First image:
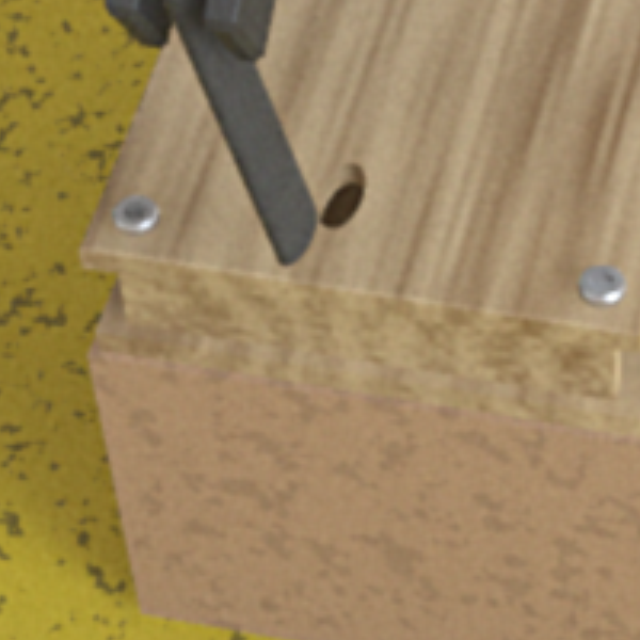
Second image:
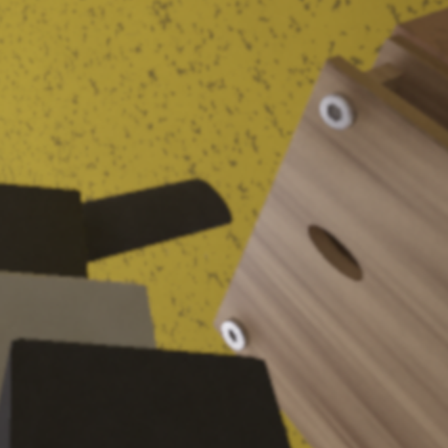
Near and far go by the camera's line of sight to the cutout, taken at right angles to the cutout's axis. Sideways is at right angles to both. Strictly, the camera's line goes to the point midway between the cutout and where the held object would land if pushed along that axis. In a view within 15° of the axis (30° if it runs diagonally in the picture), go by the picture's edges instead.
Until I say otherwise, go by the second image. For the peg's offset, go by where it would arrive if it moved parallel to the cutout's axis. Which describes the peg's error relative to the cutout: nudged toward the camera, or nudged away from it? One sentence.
It's nudged away from the camera.
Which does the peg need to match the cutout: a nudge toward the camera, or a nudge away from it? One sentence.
It needs a nudge toward the camera.
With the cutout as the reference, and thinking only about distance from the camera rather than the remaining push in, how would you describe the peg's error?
Further from the camera than the target
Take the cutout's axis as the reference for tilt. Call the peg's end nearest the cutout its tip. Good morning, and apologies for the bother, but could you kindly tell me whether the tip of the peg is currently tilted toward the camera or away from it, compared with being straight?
Away
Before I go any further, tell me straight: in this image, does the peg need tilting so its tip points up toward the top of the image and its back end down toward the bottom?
Yes
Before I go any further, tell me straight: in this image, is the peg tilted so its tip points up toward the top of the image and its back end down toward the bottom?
No
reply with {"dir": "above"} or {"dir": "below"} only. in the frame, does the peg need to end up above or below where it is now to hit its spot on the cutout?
{"dir": "below"}
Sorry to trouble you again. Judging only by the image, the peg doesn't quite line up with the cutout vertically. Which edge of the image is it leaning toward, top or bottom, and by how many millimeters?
Top, 14.7 mm
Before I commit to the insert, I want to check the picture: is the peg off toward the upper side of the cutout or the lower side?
It's off toward the upper side in the picture.
